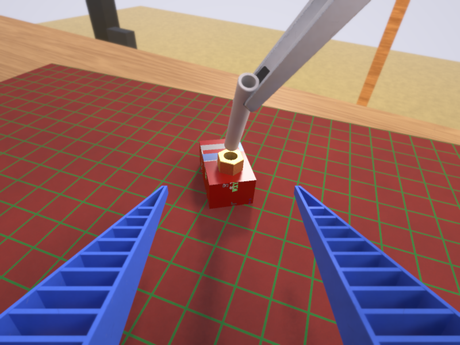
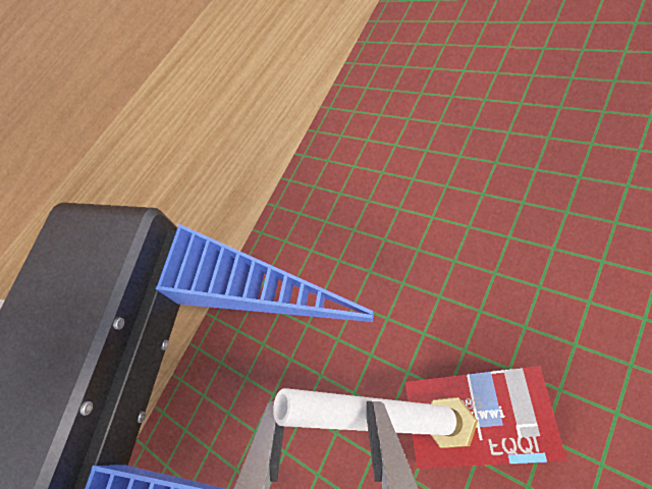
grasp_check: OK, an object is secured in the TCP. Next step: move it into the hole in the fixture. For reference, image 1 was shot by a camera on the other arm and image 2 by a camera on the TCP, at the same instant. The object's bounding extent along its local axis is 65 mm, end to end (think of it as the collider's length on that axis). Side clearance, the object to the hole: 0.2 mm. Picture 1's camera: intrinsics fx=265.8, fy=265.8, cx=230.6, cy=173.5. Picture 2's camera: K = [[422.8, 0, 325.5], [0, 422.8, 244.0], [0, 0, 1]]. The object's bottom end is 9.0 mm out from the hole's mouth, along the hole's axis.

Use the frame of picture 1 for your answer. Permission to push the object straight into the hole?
No. Tilt the object's back end 5° left and 31° to the far side, pivoting on its tip. Then guide it straight in.
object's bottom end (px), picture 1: [231, 144]
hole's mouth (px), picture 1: [230, 155]
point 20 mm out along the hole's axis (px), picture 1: [232, 130]
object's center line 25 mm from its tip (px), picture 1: [236, 126]
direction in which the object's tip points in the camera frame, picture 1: [-0.11, 0.31, 0.95]
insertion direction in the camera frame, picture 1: [-0.05, 0.76, 0.65]
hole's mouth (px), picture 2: [448, 421]
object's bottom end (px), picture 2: [445, 420]
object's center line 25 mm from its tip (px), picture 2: [391, 415]
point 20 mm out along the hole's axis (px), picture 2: [439, 418]
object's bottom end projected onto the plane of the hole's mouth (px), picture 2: [448, 421]
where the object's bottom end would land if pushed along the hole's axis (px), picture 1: [230, 155]
